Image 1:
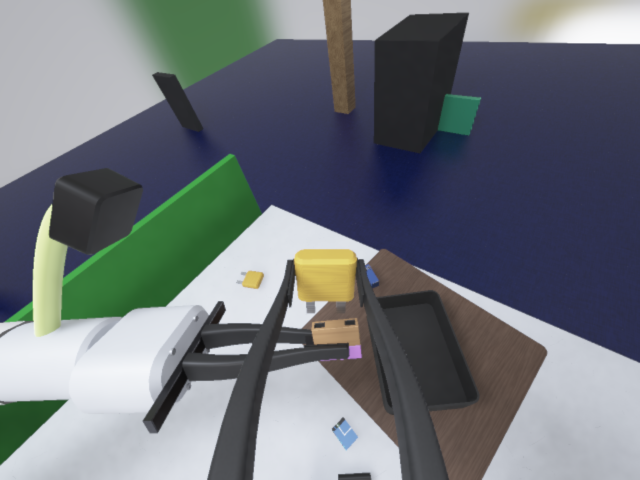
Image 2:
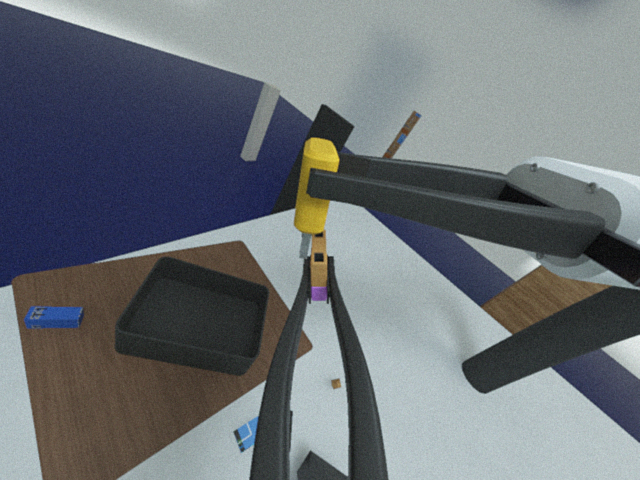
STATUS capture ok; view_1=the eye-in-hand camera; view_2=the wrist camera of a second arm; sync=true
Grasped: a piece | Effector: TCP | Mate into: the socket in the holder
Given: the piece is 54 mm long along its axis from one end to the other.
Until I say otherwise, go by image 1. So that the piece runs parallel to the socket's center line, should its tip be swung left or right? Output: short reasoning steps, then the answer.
Tip at (325, 311)
50 mm back along its center line: (325, 258)
If it were straight, that would be at (316, 251)
The difference has a component of 8.1 px right
At about 1.54 px/mm, that's 8.1 / 1.54 = 5.3 mm
Its back end leans asin(5.3 / 50) = 6° that way, so its tip points left
So: Right

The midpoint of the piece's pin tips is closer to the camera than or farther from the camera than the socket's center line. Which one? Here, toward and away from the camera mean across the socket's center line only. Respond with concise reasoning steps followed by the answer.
Image 1: tip at (325, 311), socket at (334, 323)
Image 2: tip at (303, 244), socket at (318, 244)
Let g be the gap along the axis, d the offset away from image 1's camera, and s the offset to the right in image 1
s ≈ -5.0 mm
In image 1 it looks 9.3 mm out along the axis: 0.75 g + 0.66 d + 0.01 s = 9.3
In image 2 it looks -8.4 mm across the axis (right is positive): -1.0 d - 0.09 s = -8.4
Solving: g = 4.7 mm, d = 8.8 mm
So: Farther

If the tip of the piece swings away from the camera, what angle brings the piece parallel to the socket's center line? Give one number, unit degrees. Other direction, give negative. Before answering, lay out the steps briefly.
Tip at (325, 311)
50 mm back along its center line: (325, 258)
If it were straight, that would be at (316, 251)
The difference has a component of 6.6 px closer to the camera
At about 0.69 px/mm, that's 6.6 / 0.69 = 9.6 mm
Its back end leans asin(9.6 / 50) = 11° that way, so its tip points farther from the camera
So: -11
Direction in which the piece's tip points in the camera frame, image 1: [0.02, 0.82, 0.57]
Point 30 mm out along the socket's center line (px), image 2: (318, 199)
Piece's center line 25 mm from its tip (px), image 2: (311, 203)
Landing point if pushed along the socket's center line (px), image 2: (304, 251)
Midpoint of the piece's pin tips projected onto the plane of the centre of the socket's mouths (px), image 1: (326, 316)

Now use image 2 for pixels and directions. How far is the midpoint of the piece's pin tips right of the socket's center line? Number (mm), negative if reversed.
-8.6

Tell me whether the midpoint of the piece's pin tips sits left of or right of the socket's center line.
Left
